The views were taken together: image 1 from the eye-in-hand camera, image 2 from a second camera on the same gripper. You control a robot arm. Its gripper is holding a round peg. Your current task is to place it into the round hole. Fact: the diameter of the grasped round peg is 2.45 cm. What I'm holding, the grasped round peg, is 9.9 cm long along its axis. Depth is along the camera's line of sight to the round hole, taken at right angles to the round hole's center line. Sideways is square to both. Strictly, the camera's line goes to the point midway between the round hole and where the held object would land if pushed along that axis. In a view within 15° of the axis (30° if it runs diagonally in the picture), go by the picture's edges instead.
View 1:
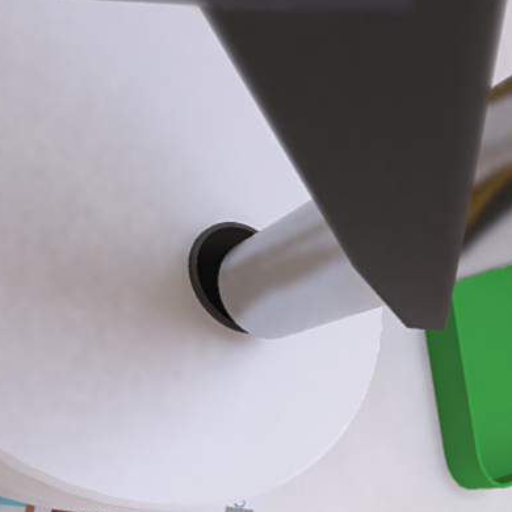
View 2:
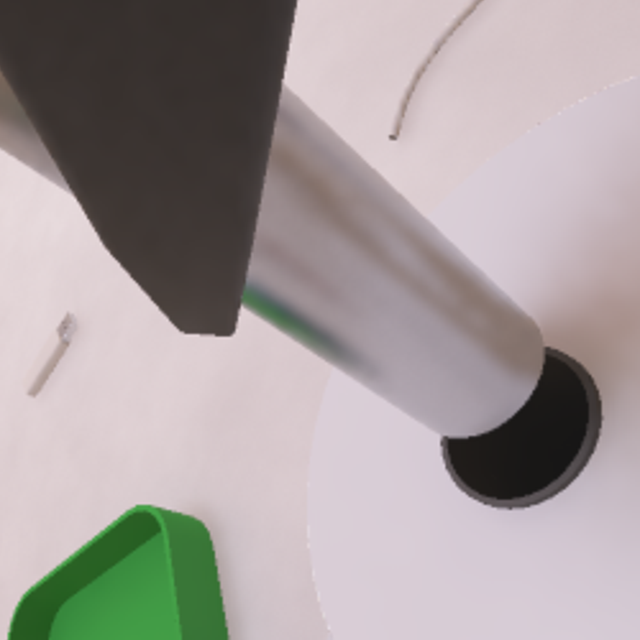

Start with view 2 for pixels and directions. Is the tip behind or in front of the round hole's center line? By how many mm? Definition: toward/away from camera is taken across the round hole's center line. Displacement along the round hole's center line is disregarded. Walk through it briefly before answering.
View 2: tip at [473, 369], round hole at [512, 425]
View 1: tip at [266, 290], round hole at [245, 277]
Let g be the gap along the axis, d the offset away from view 2's camera, and s the offset downward in view 2
s ≈ -5.0 mm
In view 2 it looks 10.1 mm out along the axis: 0.58 g + 0.82 d + 0.02 s = 10.1
In view 1 it looks 5.0 mm across the axis (down is positive): 1.0 d - 0.08 s = 5.0
Solving: g = 11.1 mm, d = 4.6 mm
Final answer: 4.6 mm behind

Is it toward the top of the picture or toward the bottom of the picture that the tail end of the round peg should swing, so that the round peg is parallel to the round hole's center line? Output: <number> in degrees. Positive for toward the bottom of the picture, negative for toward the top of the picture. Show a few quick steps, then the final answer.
Tip at [473, 369]
30 mm back along its center line: [368, 287]
If it were straight, that would be at [356, 305]
The difference has a component of 21.3 px toward the top of the picture
At about 7.06 px/mm, that's 21.3 / 7.06 = 3.0 mm
Its tail end leans asin(3.0 / 30) = 6° that way, so its tip points toward the bottom of the picture
Final answer: 6

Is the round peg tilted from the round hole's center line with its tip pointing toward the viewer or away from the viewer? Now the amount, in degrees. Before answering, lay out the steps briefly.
Tip at [473, 369]
30 mm back along its center line: [368, 287]
If it were straight, that would be at [356, 305]
The difference has a component of 0.8 px toward the viewer
At about 4.59 px/mm, that's 0.8 / 4.59 = 0.2 mm
Its tail end leans asin(0.2 / 30) = 0° that way
Final answer: 0 deg
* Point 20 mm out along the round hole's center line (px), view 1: [289, 253]
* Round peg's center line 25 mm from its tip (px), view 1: [322, 264]
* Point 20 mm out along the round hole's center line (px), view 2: [444, 390]
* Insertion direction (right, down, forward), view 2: [0.76, 0.25, 0.59]
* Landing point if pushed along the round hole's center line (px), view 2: [508, 389]
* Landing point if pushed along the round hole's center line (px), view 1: [242, 301]

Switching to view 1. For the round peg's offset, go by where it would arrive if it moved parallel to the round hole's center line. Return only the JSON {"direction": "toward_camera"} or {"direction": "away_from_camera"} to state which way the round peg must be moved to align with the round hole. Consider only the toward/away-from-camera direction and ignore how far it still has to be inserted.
{"direction": "away_from_camera"}
